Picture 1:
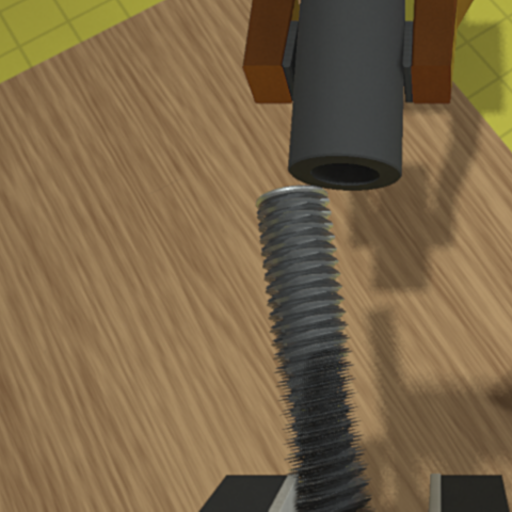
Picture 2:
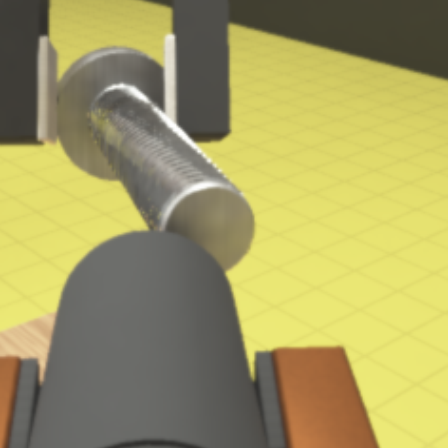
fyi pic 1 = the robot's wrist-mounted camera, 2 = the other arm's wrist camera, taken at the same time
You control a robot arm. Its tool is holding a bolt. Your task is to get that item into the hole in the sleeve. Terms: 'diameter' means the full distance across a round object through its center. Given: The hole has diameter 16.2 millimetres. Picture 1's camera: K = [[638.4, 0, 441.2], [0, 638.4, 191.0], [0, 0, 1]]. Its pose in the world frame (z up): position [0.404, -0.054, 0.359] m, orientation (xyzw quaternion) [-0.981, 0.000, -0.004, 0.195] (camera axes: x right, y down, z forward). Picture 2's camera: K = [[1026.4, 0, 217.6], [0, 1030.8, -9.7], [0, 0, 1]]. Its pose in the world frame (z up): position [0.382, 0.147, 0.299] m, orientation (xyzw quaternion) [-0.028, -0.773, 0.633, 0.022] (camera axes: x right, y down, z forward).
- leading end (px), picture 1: (292, 197)
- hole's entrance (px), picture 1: (345, 174)
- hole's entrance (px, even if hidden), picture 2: (147, 315)
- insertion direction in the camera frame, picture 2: [0.07, 0.10, -0.99]
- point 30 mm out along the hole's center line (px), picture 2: (146, 245)
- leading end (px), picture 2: (209, 231)
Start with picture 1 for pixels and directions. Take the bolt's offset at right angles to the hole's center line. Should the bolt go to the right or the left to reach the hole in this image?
The right
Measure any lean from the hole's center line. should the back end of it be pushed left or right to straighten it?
left
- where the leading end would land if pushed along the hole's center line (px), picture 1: (294, 160)
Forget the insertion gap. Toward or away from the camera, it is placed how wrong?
Too much toward the camera
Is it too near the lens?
Yes
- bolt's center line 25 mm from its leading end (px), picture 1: (307, 311)
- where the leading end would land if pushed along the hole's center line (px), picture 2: (212, 250)
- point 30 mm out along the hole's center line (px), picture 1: (339, 303)
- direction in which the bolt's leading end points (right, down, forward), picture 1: [-0.19, -0.94, 0.29]
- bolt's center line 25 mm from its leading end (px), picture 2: (174, 186)
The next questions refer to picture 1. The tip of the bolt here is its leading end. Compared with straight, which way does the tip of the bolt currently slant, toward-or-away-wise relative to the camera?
Away from the camera
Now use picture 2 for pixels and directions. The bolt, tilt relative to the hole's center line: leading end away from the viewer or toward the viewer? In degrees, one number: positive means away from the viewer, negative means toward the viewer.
1.1
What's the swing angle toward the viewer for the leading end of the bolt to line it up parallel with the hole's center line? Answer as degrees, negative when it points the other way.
1.1
